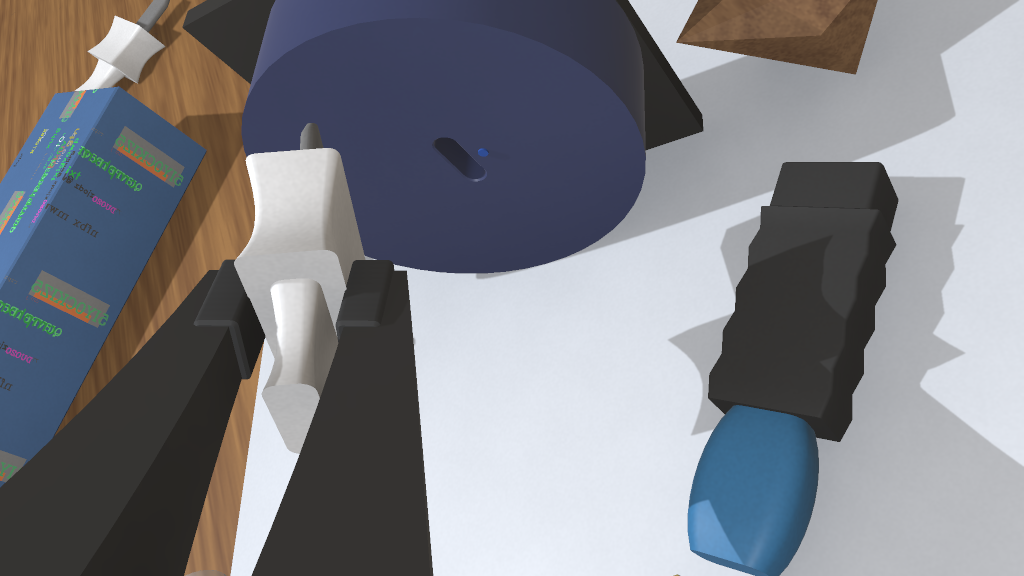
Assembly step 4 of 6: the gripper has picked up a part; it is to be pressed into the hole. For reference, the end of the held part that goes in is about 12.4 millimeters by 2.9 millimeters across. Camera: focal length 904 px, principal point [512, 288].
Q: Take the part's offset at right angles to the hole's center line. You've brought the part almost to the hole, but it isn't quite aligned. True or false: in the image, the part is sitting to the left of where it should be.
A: True
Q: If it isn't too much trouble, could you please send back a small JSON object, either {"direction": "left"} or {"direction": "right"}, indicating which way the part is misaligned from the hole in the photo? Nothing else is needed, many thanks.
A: {"direction": "left"}
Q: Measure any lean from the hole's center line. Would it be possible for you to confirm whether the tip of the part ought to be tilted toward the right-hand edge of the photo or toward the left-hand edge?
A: It ought to be tilted toward the right-hand edge.
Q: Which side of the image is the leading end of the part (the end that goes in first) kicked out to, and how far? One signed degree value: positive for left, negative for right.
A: 7°
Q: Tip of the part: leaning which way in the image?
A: Left
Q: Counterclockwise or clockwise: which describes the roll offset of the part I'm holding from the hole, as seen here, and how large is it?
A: Clockwise, 31°.
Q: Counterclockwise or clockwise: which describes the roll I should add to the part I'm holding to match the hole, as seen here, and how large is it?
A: Counterclockwise, 31°.
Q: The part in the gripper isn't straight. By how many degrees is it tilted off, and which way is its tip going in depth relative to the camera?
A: 8°, tip away from the camera
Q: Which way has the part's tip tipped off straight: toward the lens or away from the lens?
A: Away from the lens, by 8°.
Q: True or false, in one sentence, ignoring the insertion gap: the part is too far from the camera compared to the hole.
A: False, it is not too far from the camera.
